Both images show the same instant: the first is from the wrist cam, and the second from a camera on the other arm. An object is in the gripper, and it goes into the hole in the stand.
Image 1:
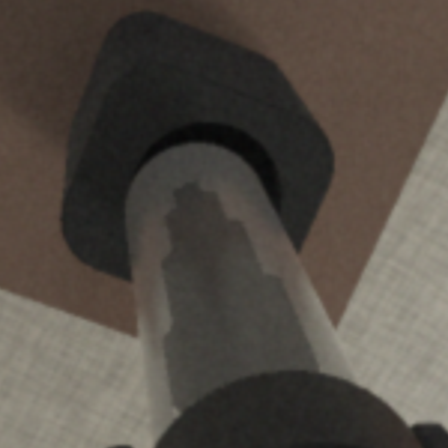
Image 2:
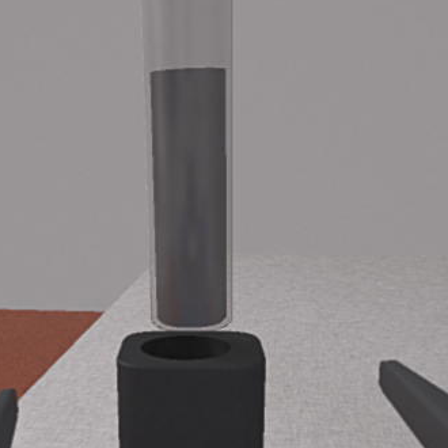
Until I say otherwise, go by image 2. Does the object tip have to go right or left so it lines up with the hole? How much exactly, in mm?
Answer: Left, 1.6 mm
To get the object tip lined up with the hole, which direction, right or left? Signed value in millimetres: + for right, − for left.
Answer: -1.6
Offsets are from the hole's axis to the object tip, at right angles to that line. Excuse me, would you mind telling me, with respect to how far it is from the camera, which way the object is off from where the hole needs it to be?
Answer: Too far from the camera
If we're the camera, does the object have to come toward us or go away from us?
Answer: toward us
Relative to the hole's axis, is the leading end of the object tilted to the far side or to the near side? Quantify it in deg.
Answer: Far side, 1 degree
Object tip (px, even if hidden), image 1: (195, 211)
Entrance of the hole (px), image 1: (205, 197)
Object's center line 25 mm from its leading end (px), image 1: (210, 261)
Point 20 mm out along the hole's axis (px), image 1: (215, 234)
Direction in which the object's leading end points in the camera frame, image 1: [-0.04, -0.36, 0.93]
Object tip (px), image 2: (191, 323)
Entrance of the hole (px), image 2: (185, 347)
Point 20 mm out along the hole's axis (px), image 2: (185, 269)
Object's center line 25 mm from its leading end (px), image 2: (190, 224)
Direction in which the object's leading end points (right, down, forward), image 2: [0.04, 0.96, 0.27]
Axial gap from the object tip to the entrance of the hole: 6.0 mm
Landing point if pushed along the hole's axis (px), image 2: (191, 345)
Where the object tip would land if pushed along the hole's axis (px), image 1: (192, 201)
